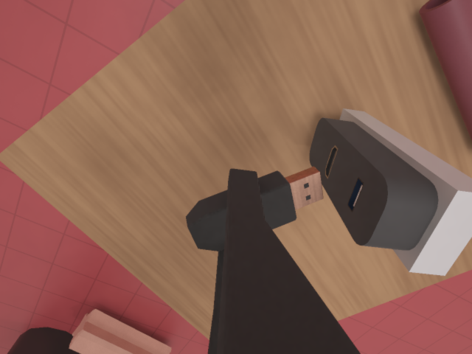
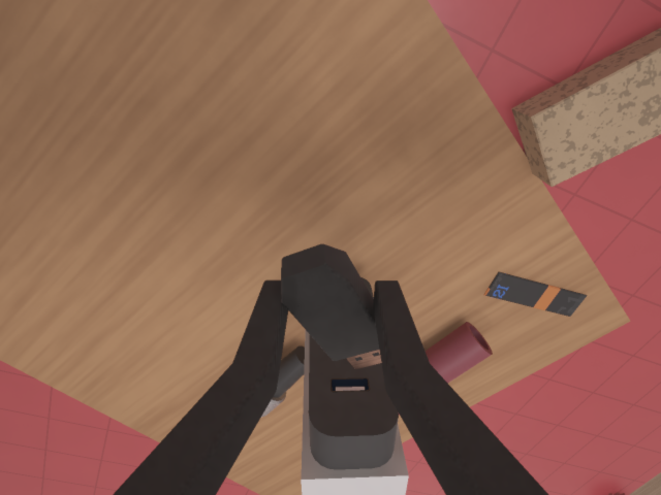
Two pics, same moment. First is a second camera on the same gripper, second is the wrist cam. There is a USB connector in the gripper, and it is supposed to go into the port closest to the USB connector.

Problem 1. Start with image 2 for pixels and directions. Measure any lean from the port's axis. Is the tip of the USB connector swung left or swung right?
It's swung right.
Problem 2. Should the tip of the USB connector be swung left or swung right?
It should be swung left.
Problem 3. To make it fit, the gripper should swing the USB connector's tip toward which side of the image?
Left
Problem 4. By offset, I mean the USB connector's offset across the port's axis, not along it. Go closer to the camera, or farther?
Farther.
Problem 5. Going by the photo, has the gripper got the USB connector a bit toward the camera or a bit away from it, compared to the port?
A bit toward the camera, 4.4 mm.
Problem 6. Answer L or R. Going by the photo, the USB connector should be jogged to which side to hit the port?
L
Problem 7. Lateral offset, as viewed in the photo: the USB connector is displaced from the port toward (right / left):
Right
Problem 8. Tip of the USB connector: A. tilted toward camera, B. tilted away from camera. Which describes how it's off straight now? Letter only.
B
